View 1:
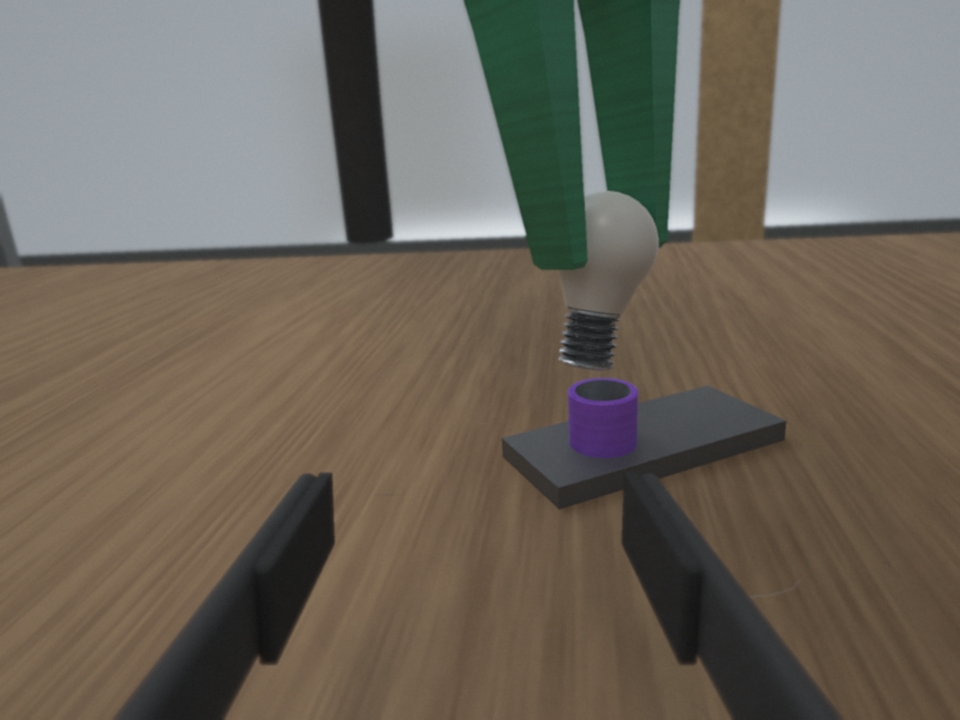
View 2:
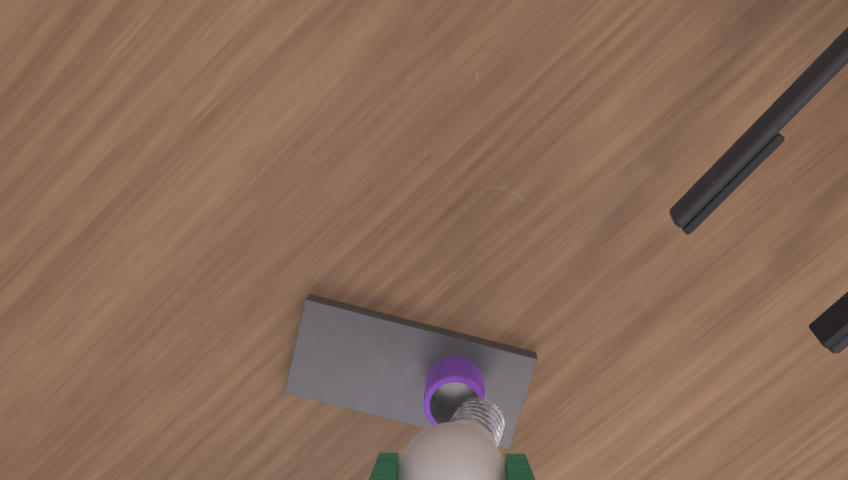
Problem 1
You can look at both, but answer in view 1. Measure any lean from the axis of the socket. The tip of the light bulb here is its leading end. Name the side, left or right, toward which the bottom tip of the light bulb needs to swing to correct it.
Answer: right
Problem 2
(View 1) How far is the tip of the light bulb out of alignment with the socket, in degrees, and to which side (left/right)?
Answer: 9 degrees, left
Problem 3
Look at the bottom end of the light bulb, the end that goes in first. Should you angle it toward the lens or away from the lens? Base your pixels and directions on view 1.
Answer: away
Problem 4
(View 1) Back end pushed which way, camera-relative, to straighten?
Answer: Toward the camera.
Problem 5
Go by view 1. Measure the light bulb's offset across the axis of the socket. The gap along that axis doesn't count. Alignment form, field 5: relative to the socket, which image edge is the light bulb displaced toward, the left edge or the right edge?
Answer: Left edge
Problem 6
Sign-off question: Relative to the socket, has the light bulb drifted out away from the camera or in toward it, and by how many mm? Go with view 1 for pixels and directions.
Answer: In toward the camera, 5.3 mm
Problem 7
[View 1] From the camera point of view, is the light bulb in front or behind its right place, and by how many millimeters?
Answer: In front, 5.3 mm
